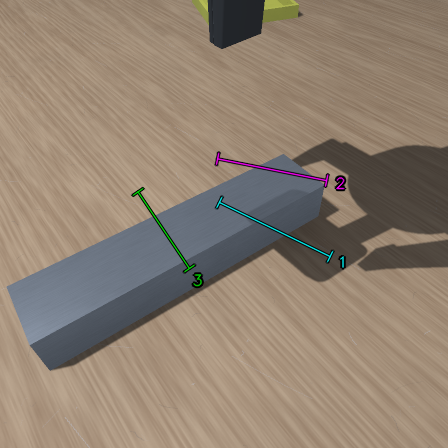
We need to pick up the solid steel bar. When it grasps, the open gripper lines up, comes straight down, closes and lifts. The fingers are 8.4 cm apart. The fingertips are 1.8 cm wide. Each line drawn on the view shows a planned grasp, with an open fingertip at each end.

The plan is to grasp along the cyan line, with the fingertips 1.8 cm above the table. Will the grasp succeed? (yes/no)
no
